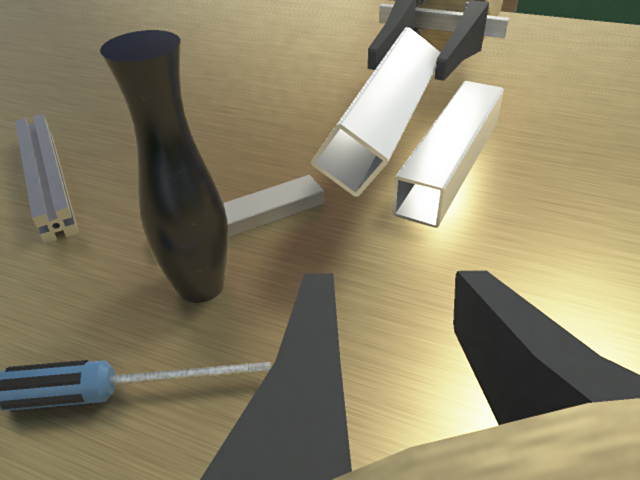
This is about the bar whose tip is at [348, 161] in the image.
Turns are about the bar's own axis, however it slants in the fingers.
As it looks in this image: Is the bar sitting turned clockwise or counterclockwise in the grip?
clockwise
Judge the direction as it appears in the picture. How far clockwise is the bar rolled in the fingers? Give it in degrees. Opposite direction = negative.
32
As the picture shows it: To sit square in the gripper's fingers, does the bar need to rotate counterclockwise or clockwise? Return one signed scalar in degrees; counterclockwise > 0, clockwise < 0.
32
